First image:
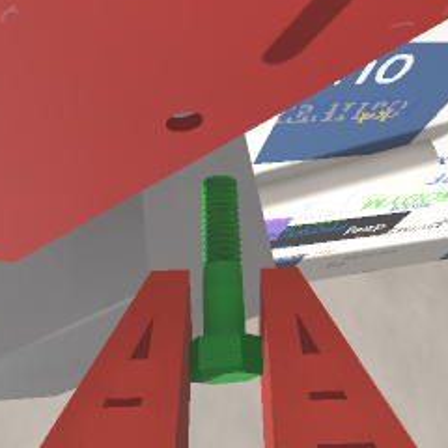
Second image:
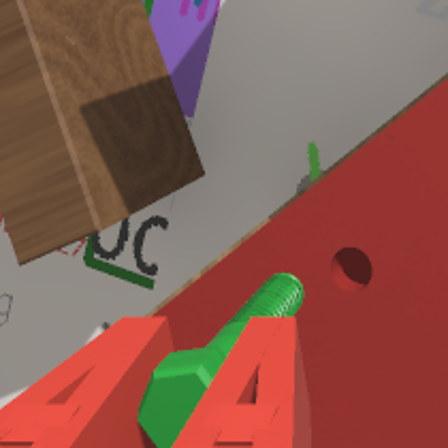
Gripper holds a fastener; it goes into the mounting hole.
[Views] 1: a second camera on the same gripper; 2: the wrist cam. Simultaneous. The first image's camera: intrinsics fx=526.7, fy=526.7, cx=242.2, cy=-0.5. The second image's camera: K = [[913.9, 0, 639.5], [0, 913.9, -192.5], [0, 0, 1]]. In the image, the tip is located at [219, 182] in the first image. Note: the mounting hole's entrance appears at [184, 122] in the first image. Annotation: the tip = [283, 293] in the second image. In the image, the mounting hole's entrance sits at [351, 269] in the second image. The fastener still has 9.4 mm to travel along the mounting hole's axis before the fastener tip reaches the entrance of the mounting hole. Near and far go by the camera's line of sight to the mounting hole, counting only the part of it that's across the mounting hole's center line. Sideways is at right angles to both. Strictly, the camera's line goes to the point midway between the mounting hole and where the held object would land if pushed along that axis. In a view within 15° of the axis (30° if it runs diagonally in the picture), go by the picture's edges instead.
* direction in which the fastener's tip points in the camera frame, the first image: [-0.07, -0.73, 0.68]
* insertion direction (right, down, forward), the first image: [-0.20, -0.73, 0.65]
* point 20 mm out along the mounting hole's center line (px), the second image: [256, 357]
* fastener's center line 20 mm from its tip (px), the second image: [191, 400]
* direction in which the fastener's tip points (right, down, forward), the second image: [0.04, 0.04, 1.00]
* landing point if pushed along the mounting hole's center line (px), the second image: [325, 257]
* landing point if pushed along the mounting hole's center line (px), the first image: [208, 122]

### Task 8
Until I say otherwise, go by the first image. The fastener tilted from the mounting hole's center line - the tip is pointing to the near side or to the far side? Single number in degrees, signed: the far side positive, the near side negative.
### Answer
+1

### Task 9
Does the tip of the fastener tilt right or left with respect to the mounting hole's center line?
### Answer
right

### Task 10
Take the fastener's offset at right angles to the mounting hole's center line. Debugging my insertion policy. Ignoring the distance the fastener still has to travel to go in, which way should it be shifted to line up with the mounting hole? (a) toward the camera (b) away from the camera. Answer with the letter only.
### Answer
a
